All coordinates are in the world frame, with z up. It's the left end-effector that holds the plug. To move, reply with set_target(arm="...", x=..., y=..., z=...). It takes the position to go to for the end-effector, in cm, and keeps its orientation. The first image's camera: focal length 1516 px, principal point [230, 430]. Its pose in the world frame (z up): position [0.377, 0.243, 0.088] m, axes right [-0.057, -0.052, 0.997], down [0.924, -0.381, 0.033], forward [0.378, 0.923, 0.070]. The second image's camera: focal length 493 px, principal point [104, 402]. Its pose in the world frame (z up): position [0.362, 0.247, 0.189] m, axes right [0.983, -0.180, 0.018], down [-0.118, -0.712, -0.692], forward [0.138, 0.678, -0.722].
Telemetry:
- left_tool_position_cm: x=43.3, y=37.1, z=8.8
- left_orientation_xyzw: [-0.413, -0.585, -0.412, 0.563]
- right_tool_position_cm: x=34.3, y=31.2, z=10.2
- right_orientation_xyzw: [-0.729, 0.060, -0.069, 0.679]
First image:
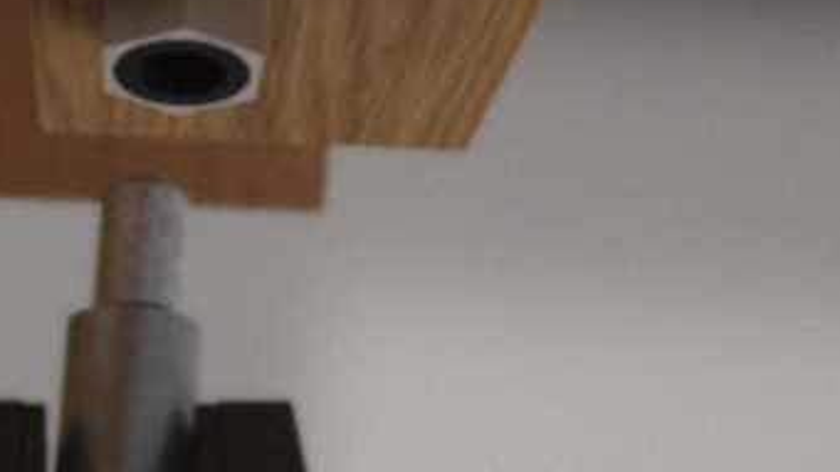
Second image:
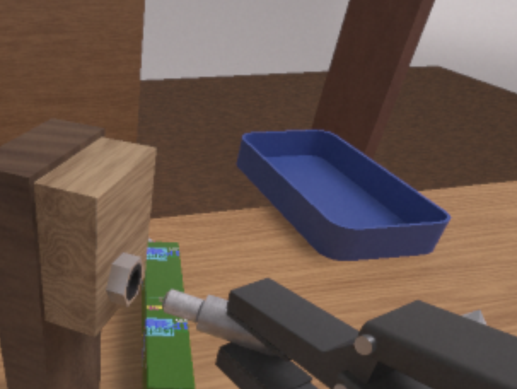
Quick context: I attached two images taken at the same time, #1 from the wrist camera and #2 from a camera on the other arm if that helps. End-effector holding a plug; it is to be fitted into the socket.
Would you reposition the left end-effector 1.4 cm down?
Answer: set_target(arm="left", x=43.3, y=37.1, z=7.4)

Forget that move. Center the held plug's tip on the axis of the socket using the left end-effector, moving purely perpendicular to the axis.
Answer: set_target(arm="left", x=43.3, y=37.1, z=9.1)
